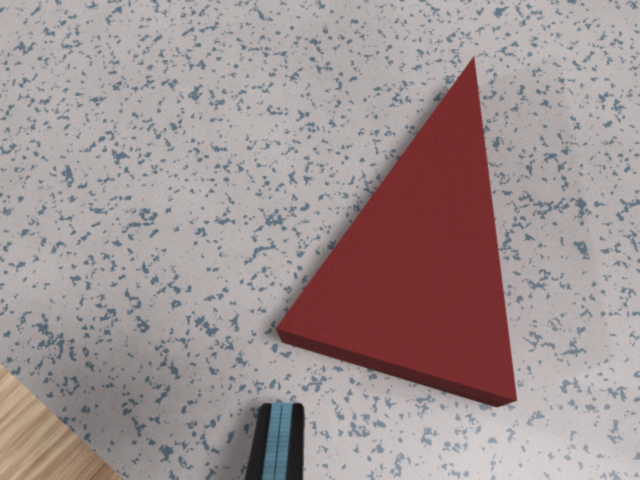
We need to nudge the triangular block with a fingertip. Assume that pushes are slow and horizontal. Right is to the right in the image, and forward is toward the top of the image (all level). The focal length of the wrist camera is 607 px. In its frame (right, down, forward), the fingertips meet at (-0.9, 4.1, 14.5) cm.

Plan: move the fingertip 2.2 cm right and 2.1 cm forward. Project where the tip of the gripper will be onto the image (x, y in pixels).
(372, 320)

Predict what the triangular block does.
It slides along with almost no turn.

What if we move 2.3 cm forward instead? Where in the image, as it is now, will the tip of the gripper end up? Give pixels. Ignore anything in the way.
(284, 315)

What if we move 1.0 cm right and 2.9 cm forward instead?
(322, 290)

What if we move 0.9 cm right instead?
(319, 409)

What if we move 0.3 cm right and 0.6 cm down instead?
(296, 411)
